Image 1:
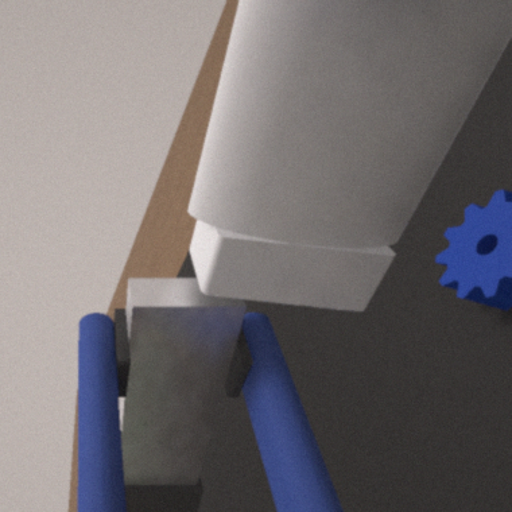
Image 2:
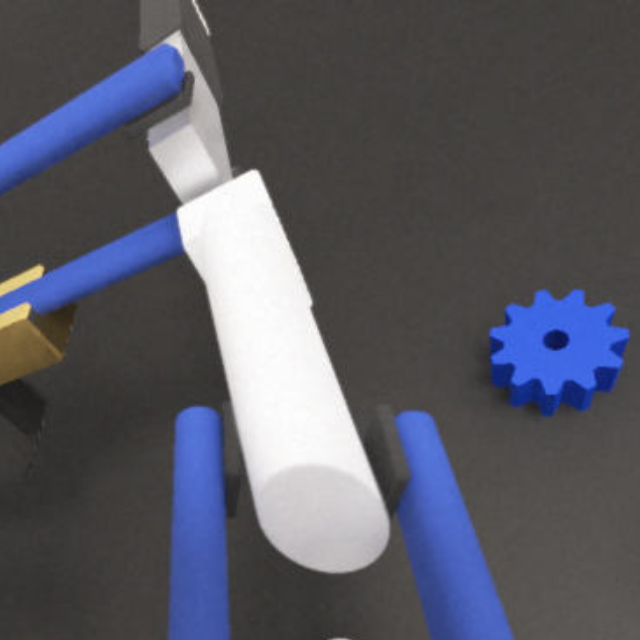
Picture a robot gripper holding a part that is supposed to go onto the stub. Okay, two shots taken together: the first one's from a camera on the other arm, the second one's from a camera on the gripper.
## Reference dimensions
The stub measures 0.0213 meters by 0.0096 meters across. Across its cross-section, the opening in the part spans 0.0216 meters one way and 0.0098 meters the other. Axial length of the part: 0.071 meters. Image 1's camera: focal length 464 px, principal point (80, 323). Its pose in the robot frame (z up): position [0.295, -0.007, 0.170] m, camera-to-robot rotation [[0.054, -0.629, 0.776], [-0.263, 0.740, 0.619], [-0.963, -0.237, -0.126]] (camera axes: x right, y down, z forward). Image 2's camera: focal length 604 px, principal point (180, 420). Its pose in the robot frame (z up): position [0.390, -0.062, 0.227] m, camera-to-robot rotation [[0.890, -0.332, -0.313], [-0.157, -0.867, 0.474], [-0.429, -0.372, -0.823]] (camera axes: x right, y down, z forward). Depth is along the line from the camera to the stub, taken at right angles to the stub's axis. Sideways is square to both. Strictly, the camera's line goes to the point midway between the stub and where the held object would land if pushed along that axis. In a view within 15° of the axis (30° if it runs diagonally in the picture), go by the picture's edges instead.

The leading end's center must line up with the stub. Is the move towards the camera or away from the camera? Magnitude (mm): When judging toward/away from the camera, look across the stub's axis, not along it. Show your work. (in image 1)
Image 1: leading end at (270, 278), stub at (185, 292)
Image 2: leading end at (241, 243), stub at (195, 181)
Let g be the gap along the axis, d the offset away from image 1's camera, and s the offset to the right in image 1
s ≈ 15.0 mm
In image 1 it looks 5.1 mm out along the axis: 0.83 g + 0.56 d - 0.05 s = 5.1
In image 2 it looks 8.5 mm across the axis (right is positive): 1.0 d + 0.03 s = 8.5
Solving: g = 1.6 mm, d = 8.0 mm
Answer: Towards, 8.0 mm

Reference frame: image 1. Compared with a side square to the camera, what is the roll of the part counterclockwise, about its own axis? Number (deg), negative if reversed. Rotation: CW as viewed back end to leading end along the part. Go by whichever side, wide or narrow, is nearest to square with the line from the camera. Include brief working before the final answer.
Across its leading end, its midline runs from (194, 269) to (346, 286)
Square to the camera, that would run from (196, 255) to (352, 303)
So it's rolled about 25° counterclockwise
Answer: 25

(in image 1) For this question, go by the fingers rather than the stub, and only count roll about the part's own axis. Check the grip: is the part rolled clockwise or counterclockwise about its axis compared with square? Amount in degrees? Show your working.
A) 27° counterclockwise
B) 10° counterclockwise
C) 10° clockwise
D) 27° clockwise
Across its leading end, its midline runs from (194, 269) to (346, 286)
Square in the fingers, that would run from (197, 254) to (351, 305)
So it's rolled about 27° counterclockwise
Answer: A

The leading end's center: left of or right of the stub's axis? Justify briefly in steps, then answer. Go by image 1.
Leading end at (270, 278), stub at (185, 292)
Gap along the axis ≈ 1.7 mm
Pushed straight on, it lands at (268, 285)
Its miss has a component of 79.3 px right
Scale that way ≈ 5.29 px/mm
Offset = 79.3 / 5.29 = 15.0 mm
Answer: Right

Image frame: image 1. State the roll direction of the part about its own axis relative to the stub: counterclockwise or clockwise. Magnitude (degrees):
Clockwise, 3°

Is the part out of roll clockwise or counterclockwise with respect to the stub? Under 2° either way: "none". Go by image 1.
Clockwise

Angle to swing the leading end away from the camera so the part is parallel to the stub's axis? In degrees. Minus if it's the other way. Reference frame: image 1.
4

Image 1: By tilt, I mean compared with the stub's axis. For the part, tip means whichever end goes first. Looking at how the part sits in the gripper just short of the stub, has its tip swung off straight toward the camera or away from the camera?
Its tip has swung 4° toward the camera.
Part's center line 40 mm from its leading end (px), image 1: (363, 42)
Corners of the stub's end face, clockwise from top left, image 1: (128, 278), (233, 278), (246, 306), (132, 306)
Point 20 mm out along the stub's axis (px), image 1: (201, 194)
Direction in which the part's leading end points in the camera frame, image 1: [-0.09, 0.79, 0.60]
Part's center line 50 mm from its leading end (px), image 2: (294, 416)
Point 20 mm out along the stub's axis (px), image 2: (201, 232)
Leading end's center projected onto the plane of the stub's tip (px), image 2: (241, 239)

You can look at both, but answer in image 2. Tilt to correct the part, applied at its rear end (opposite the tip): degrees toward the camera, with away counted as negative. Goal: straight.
4°

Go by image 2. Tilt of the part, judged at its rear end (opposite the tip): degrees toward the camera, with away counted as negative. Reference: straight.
-4°

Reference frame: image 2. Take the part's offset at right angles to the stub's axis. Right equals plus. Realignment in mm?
-7.6 mm

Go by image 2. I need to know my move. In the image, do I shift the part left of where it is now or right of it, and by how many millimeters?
Left of it, 7.6 mm
